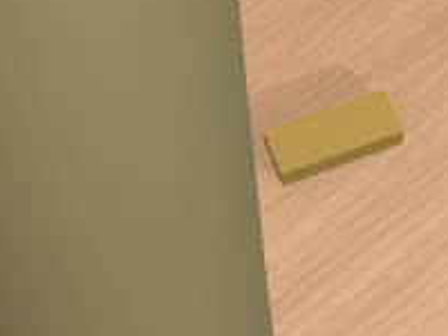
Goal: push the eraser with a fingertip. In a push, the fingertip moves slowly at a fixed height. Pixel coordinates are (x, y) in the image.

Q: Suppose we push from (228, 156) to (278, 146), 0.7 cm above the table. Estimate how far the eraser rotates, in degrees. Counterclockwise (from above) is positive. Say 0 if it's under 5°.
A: 0
